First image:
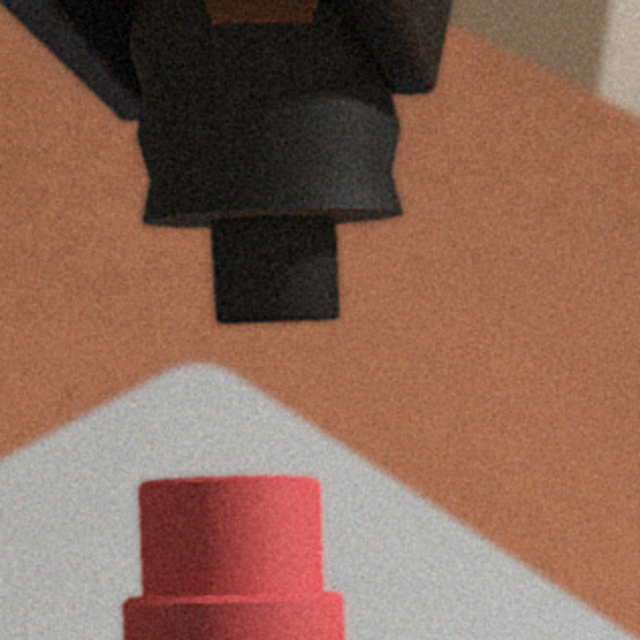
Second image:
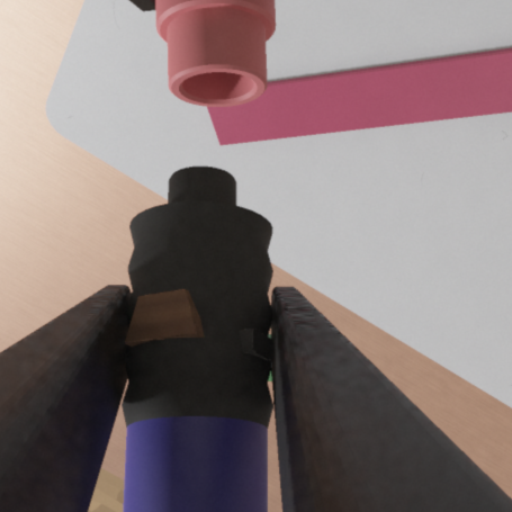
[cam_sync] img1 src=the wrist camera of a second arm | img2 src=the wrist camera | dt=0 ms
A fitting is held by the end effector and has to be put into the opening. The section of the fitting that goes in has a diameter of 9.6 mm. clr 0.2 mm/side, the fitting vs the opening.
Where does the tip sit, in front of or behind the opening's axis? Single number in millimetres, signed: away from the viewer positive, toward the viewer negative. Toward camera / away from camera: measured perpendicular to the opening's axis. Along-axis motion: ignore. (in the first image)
+2
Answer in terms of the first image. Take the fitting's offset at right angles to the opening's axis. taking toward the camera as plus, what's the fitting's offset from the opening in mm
-2 mm
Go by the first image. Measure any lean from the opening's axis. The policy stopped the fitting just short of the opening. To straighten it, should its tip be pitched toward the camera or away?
Its tip should be pitched toward the camera.
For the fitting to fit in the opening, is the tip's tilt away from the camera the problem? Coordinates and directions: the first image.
Yes
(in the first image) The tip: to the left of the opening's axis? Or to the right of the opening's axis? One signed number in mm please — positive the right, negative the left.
+4
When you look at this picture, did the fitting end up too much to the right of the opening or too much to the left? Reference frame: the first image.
right
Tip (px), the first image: (278, 322)
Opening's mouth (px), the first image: (229, 480)
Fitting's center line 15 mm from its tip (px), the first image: (268, 114)
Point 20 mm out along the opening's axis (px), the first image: (220, 207)
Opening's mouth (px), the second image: (218, 88)
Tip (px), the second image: (202, 180)
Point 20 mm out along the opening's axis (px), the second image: (222, 228)
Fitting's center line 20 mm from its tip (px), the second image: (199, 316)
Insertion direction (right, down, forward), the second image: [-0.04, -0.98, 0.17]
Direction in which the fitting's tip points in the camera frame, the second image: [-0.01, -0.96, 0.29]
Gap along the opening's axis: 12 mm
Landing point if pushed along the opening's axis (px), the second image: (200, 100)
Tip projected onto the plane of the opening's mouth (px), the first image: (282, 480)
